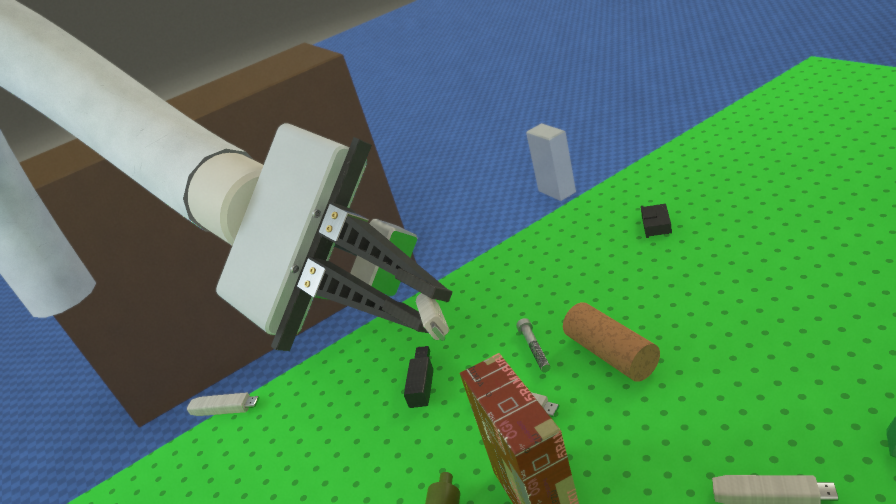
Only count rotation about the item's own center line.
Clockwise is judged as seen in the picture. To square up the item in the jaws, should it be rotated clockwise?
No
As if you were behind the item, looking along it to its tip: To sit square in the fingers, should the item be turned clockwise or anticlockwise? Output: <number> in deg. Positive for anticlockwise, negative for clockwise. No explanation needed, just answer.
-29
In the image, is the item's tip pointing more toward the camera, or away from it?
Toward
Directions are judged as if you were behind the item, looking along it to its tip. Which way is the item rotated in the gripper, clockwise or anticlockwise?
Anticlockwise
